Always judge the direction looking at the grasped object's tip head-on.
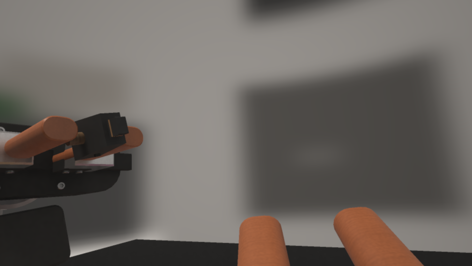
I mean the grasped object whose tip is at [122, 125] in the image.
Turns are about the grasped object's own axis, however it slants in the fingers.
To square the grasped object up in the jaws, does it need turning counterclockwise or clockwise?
Clockwise

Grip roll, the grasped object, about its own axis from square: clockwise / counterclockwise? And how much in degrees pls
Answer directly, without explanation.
Counterclockwise, 12.9 deg
